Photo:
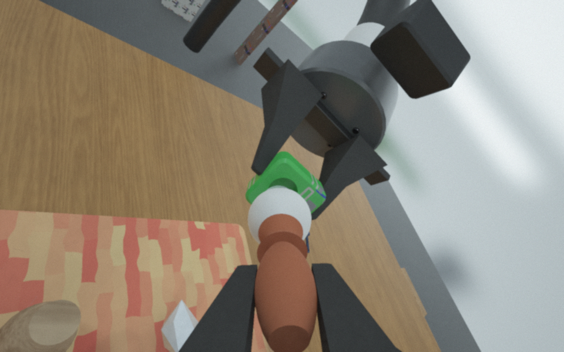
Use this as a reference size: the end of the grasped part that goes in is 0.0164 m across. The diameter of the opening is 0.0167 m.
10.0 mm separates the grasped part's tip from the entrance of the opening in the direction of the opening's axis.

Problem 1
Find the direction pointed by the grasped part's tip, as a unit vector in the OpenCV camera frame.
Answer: [-0.05, -0.35, 0.94]

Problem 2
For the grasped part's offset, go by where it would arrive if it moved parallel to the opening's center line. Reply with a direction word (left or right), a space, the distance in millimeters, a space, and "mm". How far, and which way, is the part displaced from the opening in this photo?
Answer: left 2.7 mm

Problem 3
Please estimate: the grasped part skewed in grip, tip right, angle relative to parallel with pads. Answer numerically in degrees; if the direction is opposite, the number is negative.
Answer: -2

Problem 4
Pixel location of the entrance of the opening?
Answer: (282, 191)

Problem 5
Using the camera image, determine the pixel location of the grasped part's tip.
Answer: (278, 199)

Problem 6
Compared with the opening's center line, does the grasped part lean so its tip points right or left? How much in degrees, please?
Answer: left, 2°

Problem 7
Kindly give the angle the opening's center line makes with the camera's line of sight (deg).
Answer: 24°

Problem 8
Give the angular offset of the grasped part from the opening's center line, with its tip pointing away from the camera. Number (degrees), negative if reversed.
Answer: 0

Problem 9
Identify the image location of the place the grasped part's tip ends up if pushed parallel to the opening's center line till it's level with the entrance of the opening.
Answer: (277, 191)

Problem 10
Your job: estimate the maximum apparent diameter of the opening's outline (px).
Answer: 30 px

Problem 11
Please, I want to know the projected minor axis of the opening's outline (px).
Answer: 27 px

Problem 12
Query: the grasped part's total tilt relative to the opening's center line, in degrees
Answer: 2°

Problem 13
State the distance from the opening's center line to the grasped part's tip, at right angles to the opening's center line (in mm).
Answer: 2.7 mm
